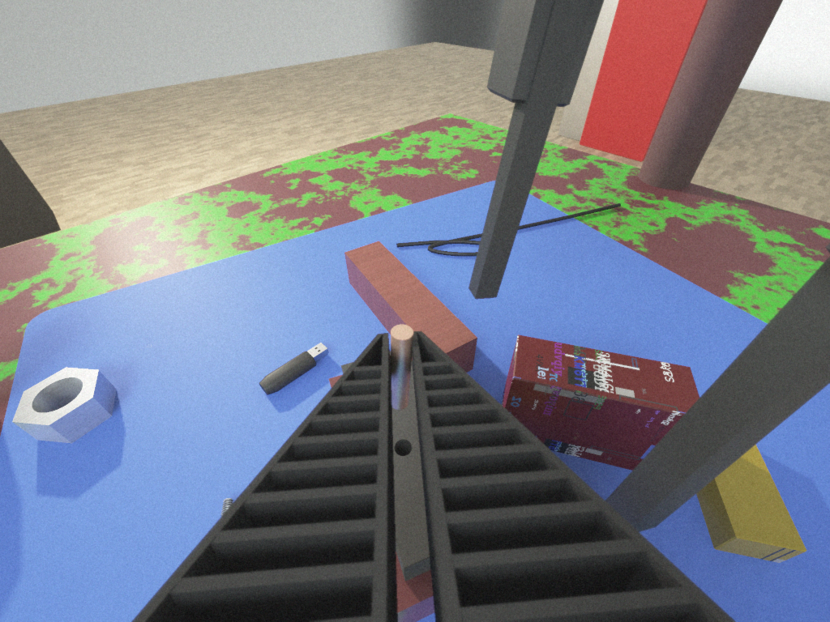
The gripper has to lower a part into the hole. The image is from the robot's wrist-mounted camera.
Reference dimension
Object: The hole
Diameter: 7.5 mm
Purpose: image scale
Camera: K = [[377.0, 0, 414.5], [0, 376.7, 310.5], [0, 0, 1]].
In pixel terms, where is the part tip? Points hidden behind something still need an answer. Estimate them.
(399, 401)
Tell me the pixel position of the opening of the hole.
(403, 447)
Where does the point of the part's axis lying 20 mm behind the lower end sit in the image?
(400, 365)
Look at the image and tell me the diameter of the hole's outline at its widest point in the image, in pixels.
18
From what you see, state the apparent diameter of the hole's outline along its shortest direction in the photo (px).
17
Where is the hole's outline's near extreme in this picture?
(403, 456)
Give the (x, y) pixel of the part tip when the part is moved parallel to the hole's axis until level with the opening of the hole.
(402, 448)
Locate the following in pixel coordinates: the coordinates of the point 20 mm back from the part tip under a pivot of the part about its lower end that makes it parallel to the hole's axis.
(396, 367)
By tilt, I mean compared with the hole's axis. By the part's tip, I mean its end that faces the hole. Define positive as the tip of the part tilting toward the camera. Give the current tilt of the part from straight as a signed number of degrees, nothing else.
2
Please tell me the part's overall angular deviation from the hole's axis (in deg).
4
